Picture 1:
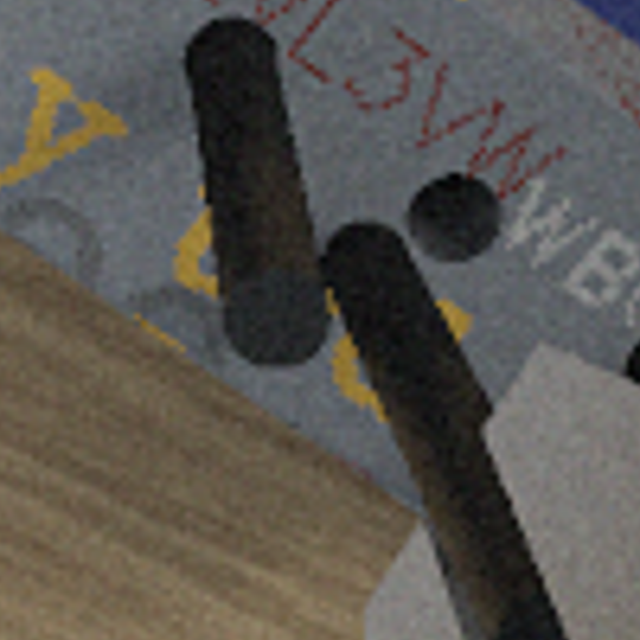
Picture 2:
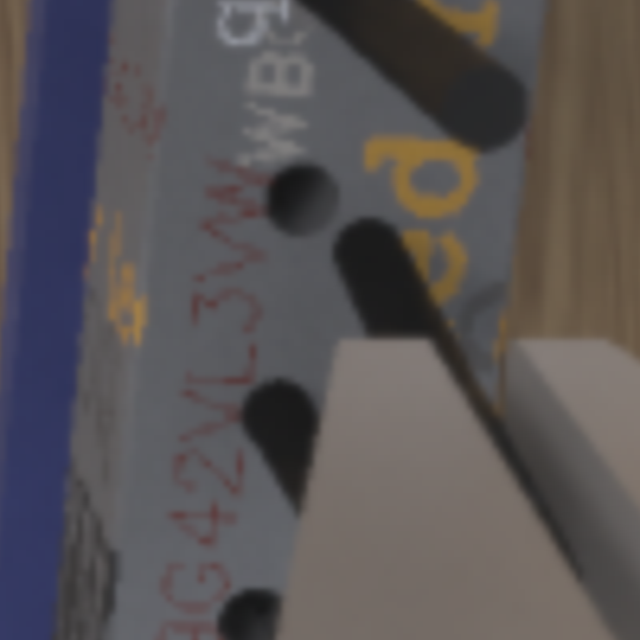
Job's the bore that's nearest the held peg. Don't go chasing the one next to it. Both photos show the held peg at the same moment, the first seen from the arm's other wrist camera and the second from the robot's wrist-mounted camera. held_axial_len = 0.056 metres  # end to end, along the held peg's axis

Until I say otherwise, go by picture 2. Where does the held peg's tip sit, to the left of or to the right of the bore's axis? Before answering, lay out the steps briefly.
Tip at x=368, y=251, bore at x=301, y=199
Gap along the axis ≈ 1.6 mm
Pushed straight in, it lands at x=362, y=245
Its miss has a component of 62.1 px to the right
Scale that way ≈ 15.26 px/mm
Offset = 62.1 / 15.26 = 4.1 mm
So: right
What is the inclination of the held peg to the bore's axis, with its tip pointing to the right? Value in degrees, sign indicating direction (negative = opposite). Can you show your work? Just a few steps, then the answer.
Tip at x=368, y=251
10 mm back along its center line: x=390, y=297
If it were straight, that would be at x=405, y=295
The difference has a component of 15.0 px to the left
At about 16.1 px/mm, that's 15.0 / 16.1 = 0.9 mm
Its back end leans asin(0.9 / 10) = 5° that way, so its tip points to the right
So: 5
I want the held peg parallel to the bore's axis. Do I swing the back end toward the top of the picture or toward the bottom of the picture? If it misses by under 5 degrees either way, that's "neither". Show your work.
Tip at x=368, y=251
10 mm back along its center line: x=390, y=297
If it were straight, that would be at x=405, y=295
The difference has a component of 1.4 px toward the bottom of the picture
At about 15.74 px/mm, that's 1.4 / 15.74 = 0.1 mm
Its back end leans asin(0.1 / 10) = 1° that way, so its tip points toward the top of the picture
So: neither
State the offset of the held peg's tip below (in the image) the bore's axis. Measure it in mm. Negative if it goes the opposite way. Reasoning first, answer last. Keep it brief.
Tip at x=368, y=251, bore at x=301, y=199
Gap along the axis ≈ 1.6 mm
Pushed straight in, it lands at x=362, y=245
Its miss has a component of 46.7 px toward the bottom of the picture
Scale that way ≈ 14.98 px/mm
Offset = 46.7 / 14.98 = 3.1 mm
So: 3.1
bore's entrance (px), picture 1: x=454, y=218
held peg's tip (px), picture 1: x=364, y=262
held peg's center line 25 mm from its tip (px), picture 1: x=434, y=404
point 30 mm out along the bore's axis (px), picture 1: x=527, y=439
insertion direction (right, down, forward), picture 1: [0.04, -0.34, 0.94]
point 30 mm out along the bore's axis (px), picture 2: x=416, y=337
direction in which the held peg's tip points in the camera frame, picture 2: [0.00, -0.26, 0.97]
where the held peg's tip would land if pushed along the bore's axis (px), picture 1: x=361, y=251
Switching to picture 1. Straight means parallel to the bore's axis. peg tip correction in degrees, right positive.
4
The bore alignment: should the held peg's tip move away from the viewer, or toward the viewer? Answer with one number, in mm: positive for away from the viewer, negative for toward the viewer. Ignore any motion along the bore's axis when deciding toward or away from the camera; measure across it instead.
-0.4
